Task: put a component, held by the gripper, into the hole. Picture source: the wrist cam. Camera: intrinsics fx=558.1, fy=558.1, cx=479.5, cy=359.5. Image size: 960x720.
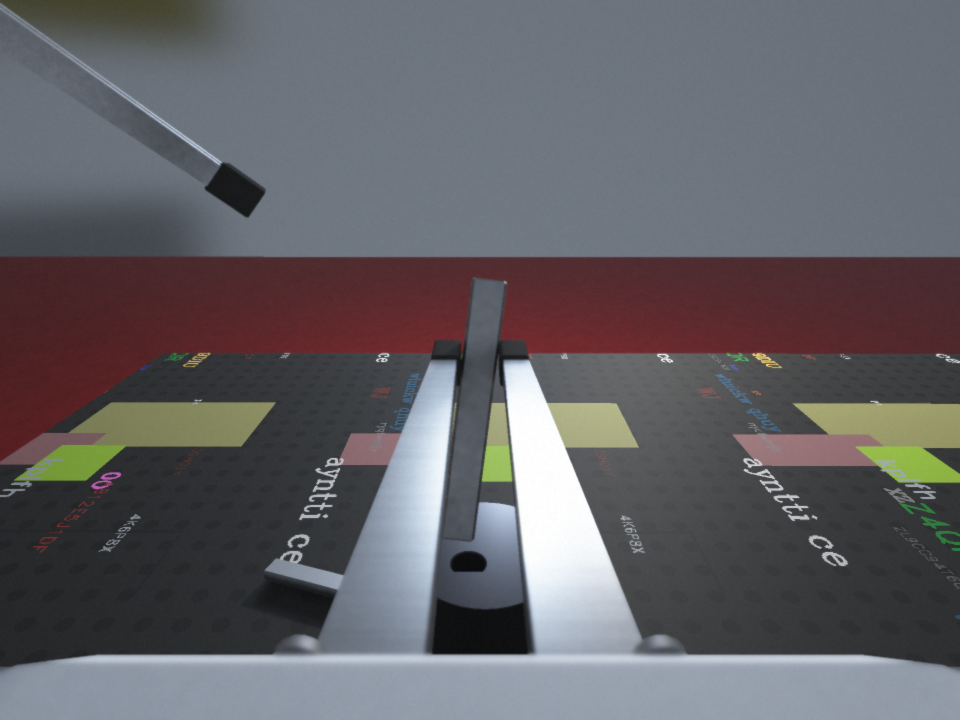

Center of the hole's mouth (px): (468, 563)
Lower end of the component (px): (457, 536)
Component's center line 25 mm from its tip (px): (466, 461)
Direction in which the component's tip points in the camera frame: [-0.12, 0.99, 0.08]
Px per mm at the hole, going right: 2.7

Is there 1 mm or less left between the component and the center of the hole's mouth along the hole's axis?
No
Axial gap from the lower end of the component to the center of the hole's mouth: 25.7 mm
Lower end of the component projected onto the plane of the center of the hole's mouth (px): (458, 598)

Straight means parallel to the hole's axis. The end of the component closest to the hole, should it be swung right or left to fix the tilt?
It should be swung right.

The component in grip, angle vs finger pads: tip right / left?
Left

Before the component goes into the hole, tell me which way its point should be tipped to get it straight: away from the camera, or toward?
Away

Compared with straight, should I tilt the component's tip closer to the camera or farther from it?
Farther from the camera.

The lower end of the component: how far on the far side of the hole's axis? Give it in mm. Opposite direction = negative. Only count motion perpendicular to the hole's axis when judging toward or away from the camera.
-16.9

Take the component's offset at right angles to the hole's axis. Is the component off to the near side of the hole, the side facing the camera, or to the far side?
near
